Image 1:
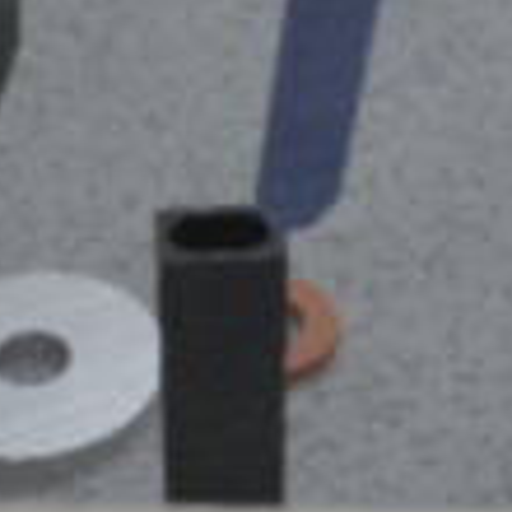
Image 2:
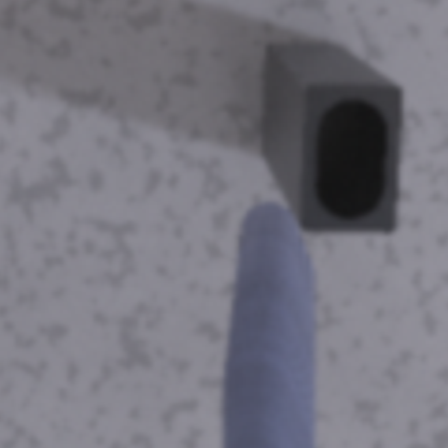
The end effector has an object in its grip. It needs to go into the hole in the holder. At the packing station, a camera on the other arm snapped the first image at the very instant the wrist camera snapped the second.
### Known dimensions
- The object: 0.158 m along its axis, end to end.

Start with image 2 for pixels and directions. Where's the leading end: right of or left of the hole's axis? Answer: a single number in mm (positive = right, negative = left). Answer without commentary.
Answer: -8.5
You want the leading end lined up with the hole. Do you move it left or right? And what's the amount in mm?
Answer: 8.5 mm right
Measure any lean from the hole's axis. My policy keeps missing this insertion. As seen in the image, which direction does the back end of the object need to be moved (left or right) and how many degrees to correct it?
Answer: Right, 4 degrees
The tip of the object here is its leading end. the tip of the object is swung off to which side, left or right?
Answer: right
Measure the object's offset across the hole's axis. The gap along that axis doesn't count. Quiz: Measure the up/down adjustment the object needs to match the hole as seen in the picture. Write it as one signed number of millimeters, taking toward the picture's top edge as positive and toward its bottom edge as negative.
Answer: +8.1 mm
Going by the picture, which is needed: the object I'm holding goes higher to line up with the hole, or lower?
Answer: higher
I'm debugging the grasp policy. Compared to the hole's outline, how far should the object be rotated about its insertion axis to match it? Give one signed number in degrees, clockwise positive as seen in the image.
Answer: 25°
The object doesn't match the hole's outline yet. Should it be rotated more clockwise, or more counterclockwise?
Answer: It should be rotated more clockwise.
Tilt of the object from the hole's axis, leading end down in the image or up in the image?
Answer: up
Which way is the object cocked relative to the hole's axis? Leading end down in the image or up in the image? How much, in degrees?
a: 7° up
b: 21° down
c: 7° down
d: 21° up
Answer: a
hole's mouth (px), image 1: (219, 232)
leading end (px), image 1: (293, 219)
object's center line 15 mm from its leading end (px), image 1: (311, 121)
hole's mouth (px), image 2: (351, 159)
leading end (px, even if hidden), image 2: (278, 242)
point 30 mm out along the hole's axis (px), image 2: (380, 193)
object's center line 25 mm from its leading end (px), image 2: (275, 307)
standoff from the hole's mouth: 7.8 mm
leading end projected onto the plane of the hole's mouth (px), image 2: (274, 232)
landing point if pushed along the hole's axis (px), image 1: (292, 270)
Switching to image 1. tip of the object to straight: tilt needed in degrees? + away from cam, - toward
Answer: -4°
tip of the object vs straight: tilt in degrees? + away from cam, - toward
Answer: +4°
